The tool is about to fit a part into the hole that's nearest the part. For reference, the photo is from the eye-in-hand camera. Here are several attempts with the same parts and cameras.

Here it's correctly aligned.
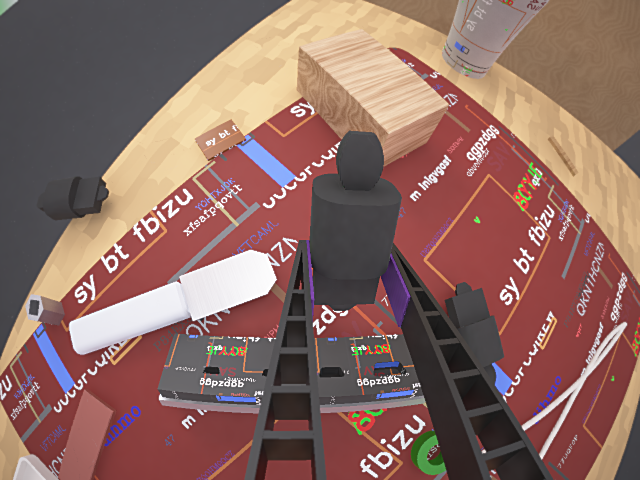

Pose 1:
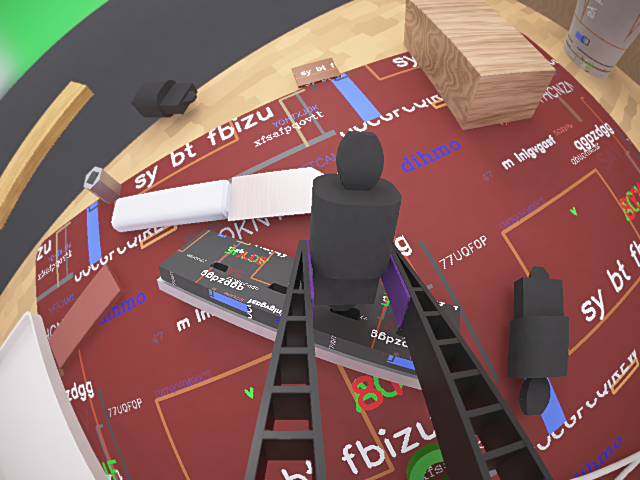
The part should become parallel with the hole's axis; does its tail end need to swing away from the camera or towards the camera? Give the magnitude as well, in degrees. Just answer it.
Towards, 1°
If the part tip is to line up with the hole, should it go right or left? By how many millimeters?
Right, 2.5 mm
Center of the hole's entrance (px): [346, 311]

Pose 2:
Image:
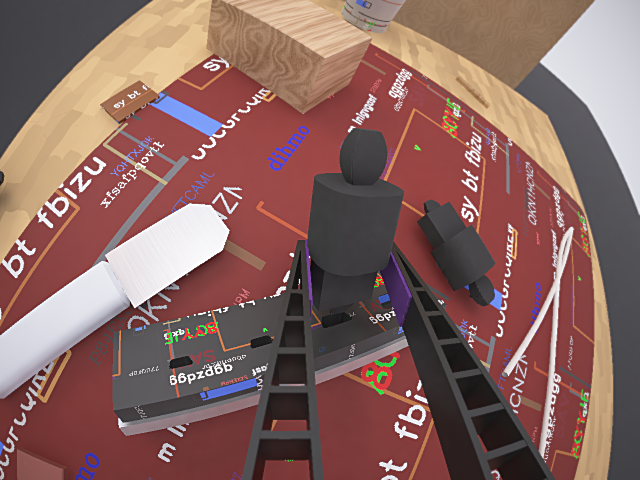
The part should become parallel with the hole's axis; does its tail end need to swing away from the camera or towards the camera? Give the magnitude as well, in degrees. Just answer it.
Towards, 4°
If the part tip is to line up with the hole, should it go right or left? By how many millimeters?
Left, 0.4 mm
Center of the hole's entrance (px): [335, 318]

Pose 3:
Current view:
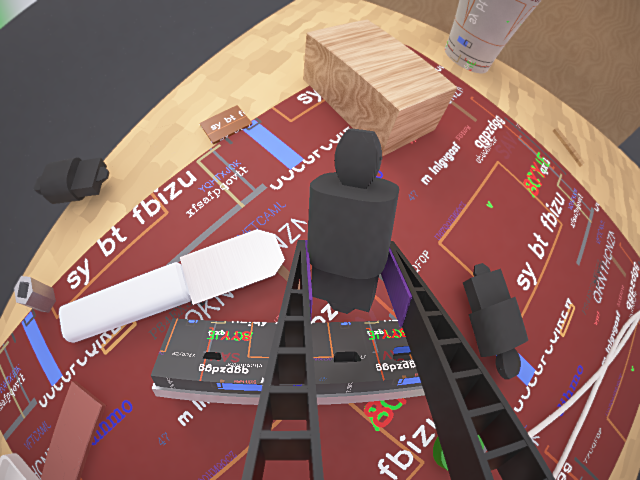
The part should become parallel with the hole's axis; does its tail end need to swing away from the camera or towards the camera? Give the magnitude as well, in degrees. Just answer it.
0°
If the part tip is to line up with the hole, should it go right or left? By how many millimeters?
Right, 5.2 mm
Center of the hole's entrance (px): [346, 356]

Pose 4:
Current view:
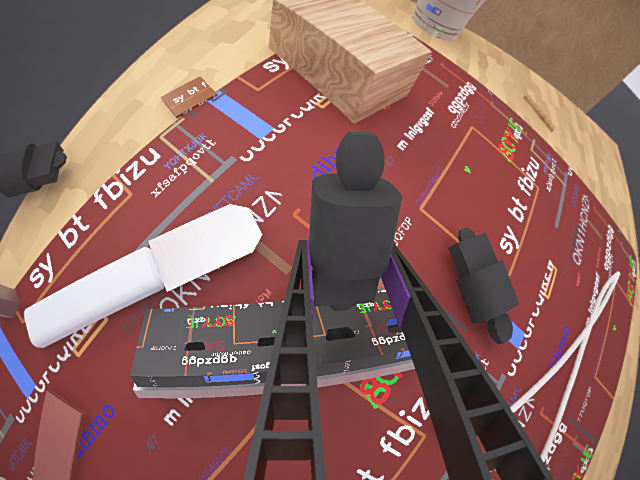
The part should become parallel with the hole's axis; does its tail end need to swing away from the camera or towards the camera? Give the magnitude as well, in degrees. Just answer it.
0°
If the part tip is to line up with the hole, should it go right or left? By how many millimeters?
Right, 1.3 mm
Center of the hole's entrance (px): [339, 333]

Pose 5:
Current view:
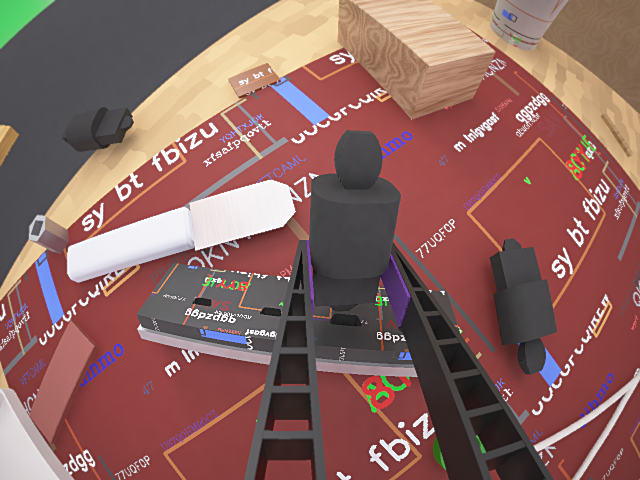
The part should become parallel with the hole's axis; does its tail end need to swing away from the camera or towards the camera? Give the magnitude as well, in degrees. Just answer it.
Towards, 1°
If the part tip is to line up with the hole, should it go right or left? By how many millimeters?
Right, 2.3 mm
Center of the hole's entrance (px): [345, 319]

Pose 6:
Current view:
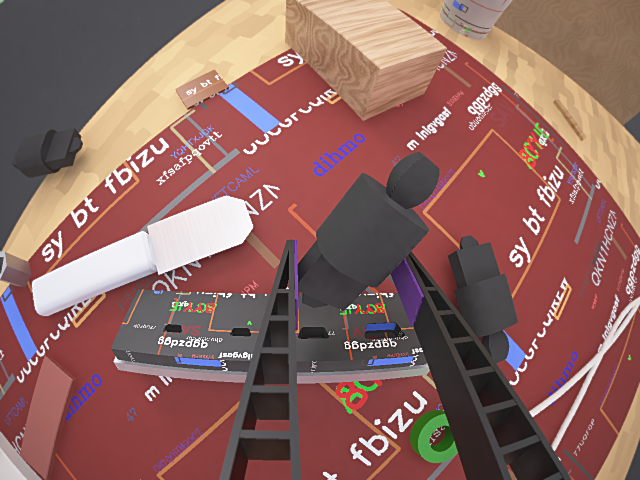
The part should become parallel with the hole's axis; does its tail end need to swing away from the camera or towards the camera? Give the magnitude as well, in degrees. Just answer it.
Towards, 7°
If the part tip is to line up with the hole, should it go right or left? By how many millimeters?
Right, 2.9 mm
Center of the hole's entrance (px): [313, 332]

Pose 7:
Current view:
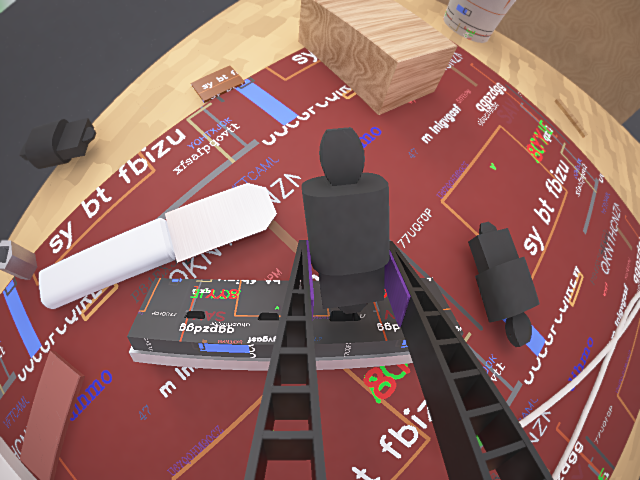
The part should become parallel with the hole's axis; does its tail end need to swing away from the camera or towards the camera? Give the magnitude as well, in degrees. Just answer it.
Towards, 4°
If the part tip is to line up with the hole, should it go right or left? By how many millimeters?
Left, 2.9 mm
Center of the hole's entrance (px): [344, 315]
